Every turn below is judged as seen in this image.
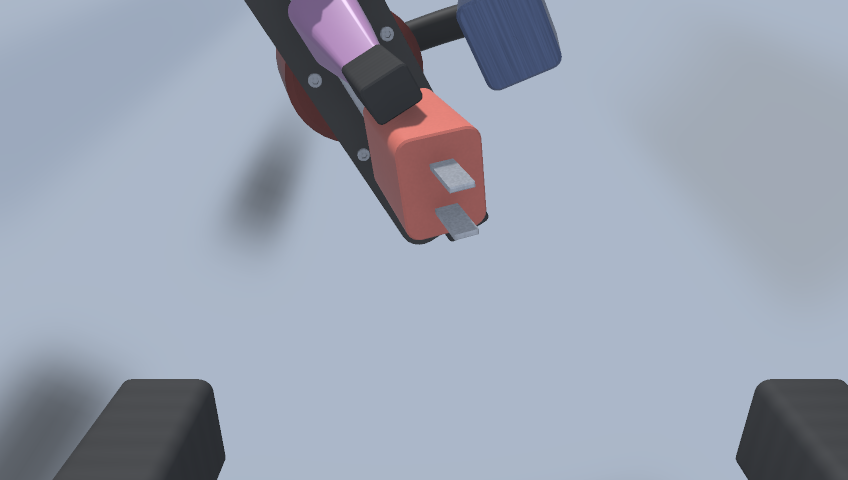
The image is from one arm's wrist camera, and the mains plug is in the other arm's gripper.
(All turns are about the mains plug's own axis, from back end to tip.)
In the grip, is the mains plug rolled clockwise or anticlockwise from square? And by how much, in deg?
21° clockwise
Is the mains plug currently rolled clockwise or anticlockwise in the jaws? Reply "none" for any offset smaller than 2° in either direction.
Clockwise
